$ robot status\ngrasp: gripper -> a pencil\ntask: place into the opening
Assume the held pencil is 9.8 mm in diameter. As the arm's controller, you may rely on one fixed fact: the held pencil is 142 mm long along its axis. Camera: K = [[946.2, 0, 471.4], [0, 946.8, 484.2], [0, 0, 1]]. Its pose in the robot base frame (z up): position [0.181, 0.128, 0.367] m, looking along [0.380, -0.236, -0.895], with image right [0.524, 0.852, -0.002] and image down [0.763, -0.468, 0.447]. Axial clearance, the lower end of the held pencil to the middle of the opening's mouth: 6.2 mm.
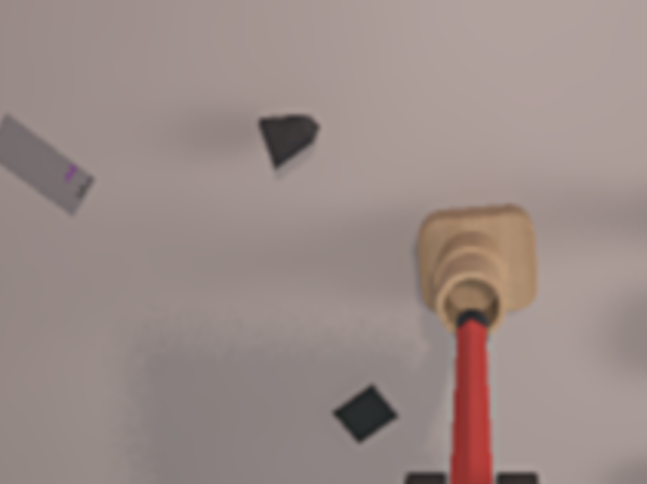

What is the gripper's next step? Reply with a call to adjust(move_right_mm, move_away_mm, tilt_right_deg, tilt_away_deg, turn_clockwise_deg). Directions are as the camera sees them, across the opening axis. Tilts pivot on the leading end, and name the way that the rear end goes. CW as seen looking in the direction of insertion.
adjust(-0.1, -3.0, 0, 0, 0)
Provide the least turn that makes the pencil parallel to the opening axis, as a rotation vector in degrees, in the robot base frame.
[0, 0, 0]
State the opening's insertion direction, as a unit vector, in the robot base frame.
[0.00, 0.00, -1.00]
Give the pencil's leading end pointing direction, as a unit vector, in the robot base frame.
[0.00, 0.00, -1.00]
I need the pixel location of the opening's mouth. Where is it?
(471, 306)
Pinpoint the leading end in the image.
(471, 322)
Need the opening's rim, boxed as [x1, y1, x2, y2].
[443, 278, 499, 333]
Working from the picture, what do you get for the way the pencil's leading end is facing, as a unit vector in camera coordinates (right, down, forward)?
[0.00, -0.45, 0.89]
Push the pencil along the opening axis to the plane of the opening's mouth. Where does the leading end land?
(471, 316)
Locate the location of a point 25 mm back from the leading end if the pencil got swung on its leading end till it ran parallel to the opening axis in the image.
(471, 348)
